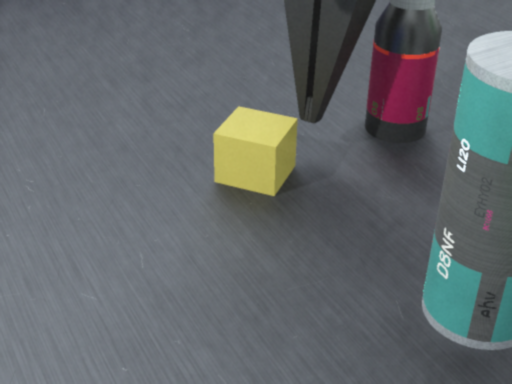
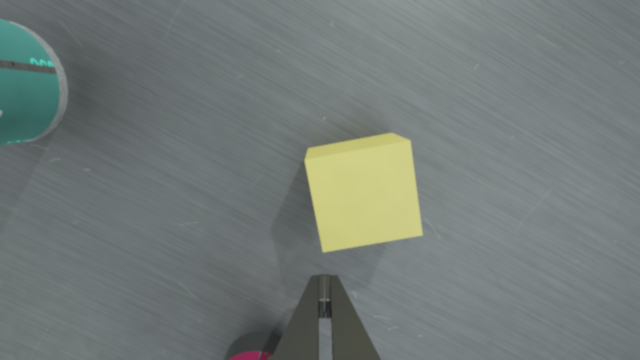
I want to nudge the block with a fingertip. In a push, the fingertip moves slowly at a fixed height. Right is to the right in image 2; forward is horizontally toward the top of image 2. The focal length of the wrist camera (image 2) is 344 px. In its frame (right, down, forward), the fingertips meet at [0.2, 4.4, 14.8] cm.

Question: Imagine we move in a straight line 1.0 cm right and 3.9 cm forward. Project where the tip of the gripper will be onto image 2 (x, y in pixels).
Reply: [349, 195]

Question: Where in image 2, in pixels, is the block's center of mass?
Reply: [360, 187]

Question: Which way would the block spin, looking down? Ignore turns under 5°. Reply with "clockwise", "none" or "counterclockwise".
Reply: clockwise
